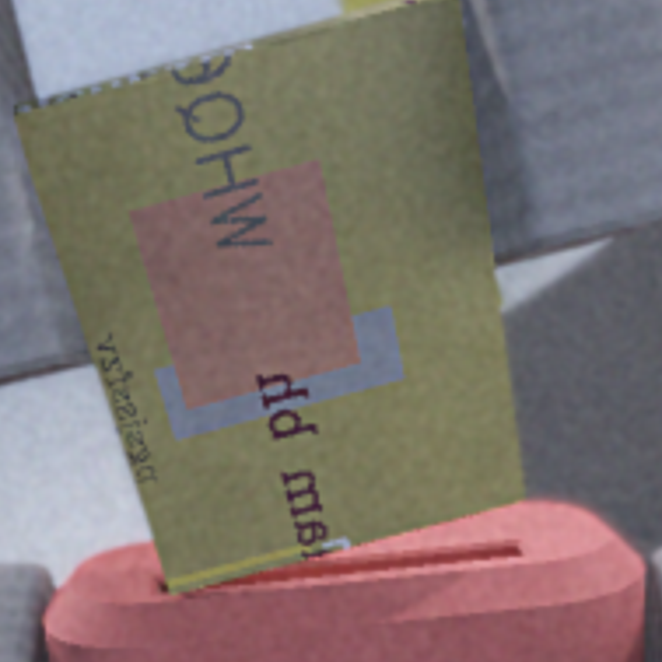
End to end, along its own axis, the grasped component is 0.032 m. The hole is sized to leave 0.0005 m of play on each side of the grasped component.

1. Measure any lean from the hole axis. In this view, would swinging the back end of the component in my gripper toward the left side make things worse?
Yes
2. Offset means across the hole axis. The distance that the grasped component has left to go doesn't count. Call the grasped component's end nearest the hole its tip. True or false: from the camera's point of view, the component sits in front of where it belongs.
True
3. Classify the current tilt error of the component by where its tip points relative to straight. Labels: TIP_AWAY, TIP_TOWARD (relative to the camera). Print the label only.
TIP_AWAY
